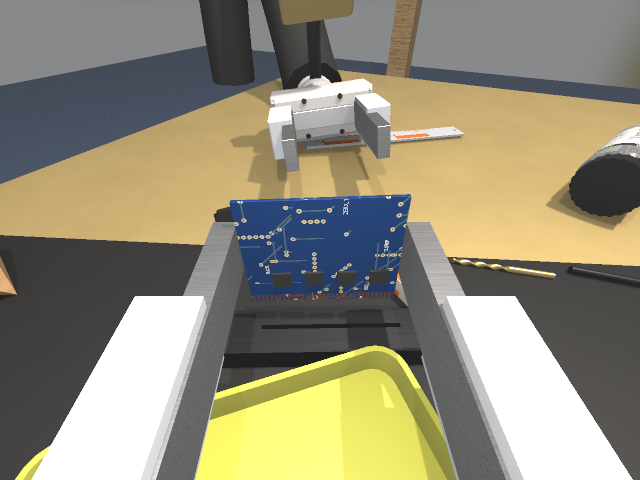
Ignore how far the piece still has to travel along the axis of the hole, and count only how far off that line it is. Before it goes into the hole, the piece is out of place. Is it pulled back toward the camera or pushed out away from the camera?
Pushed out
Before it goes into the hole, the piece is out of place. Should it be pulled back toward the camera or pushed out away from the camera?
Pulled back
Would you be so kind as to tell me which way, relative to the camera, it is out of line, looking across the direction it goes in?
Away from the camera
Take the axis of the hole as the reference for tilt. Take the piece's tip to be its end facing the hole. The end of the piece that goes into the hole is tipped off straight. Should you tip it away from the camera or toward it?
away
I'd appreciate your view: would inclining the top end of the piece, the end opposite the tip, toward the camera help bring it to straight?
Yes
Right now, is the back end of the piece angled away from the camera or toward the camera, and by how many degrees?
Away from the camera, 2 degrees
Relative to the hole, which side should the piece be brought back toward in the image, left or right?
Right
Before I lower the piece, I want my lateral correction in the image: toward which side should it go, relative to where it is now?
The right.
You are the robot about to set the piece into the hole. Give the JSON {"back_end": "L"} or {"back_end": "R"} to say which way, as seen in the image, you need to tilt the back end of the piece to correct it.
{"back_end": "R"}
